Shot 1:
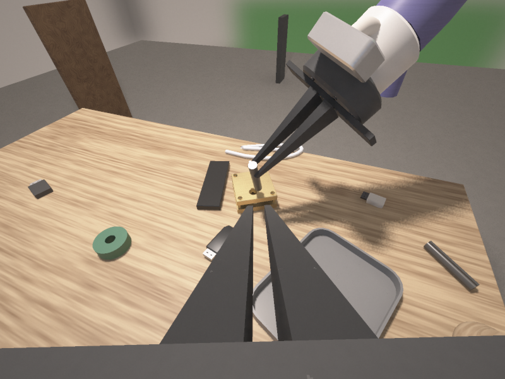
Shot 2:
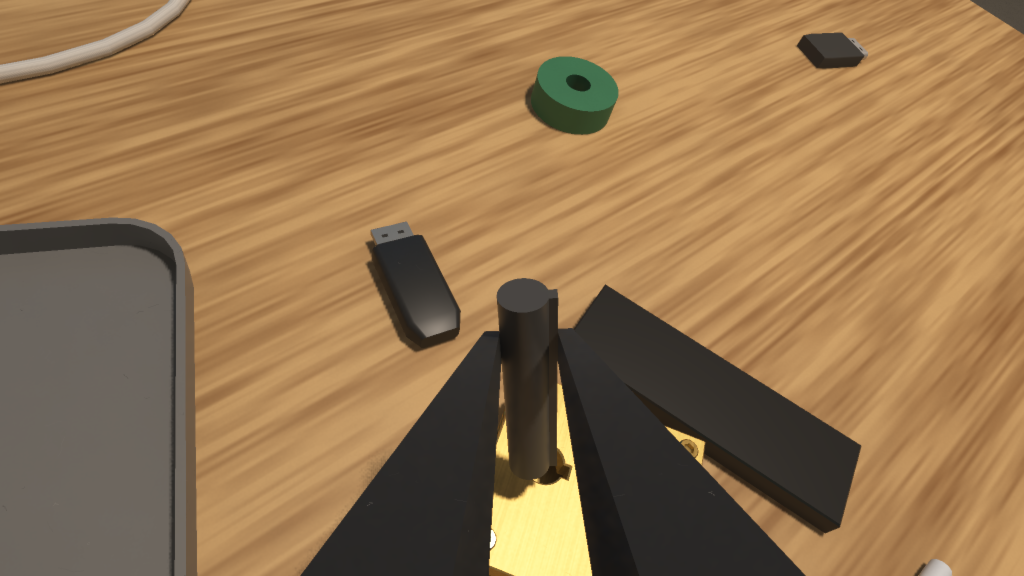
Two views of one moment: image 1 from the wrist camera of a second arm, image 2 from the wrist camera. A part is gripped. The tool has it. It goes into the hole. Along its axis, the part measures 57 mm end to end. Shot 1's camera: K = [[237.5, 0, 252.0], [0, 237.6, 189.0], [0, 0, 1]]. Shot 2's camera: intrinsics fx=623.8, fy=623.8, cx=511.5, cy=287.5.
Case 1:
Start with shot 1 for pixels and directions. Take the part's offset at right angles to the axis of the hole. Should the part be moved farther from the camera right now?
Yes
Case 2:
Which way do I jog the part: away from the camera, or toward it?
away
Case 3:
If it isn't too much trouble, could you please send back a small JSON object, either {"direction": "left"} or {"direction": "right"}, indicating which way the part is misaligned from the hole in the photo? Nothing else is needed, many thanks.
{"direction": "right"}
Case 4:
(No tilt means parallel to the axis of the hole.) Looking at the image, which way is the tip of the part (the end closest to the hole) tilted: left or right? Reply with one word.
right
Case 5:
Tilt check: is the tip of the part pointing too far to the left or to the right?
right
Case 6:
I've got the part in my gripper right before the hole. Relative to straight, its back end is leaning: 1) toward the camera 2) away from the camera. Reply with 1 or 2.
1
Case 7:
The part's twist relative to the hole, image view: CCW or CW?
CCW
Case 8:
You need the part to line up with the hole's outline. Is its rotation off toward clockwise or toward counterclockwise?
It's off toward counterclockwise.
